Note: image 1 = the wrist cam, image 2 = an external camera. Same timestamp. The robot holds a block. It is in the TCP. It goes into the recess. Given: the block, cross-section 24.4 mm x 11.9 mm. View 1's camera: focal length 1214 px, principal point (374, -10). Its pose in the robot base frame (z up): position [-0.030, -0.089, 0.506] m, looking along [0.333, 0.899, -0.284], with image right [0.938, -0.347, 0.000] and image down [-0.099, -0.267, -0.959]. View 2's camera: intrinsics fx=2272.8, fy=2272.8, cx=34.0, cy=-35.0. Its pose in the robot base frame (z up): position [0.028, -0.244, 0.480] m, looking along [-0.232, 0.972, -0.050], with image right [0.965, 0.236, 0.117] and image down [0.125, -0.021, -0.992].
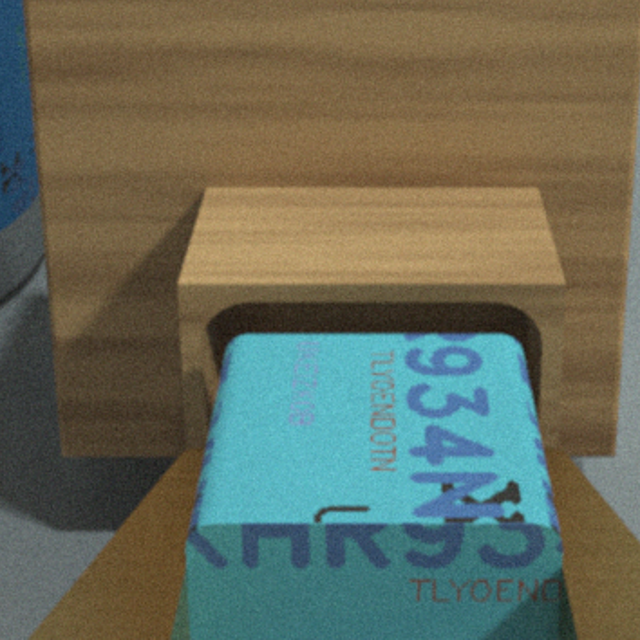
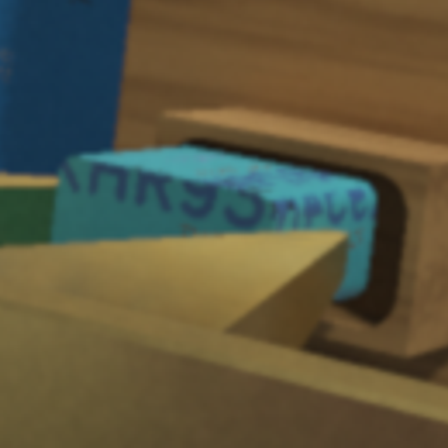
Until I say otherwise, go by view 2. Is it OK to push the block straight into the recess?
Yes. It's lined up and straight, so guide it straight in.
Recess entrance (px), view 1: (371, 387)
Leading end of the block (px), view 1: (374, 397)
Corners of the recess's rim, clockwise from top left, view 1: (199, 302), (544, 302), (536, 468), (206, 468)
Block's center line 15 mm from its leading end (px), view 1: (374, 525)
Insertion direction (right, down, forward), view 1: [0.00, -0.28, 0.96]
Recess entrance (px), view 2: (277, 230)
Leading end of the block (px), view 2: (265, 220)
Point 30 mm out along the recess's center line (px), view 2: (130, 254)
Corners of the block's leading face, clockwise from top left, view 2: (172, 144), (378, 184), (363, 300), (159, 253)
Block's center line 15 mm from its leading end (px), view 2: (194, 230)
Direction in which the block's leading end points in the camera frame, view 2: [0.56, 0.02, 0.83]
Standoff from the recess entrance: 3.5 mm
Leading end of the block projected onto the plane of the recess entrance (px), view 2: (281, 217)
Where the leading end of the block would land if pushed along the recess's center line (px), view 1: (374, 372)
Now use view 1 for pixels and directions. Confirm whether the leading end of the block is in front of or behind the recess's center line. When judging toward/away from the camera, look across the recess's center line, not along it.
In front
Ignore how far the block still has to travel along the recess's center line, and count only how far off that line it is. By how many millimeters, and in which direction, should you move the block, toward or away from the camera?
1.5 mm away from the camera
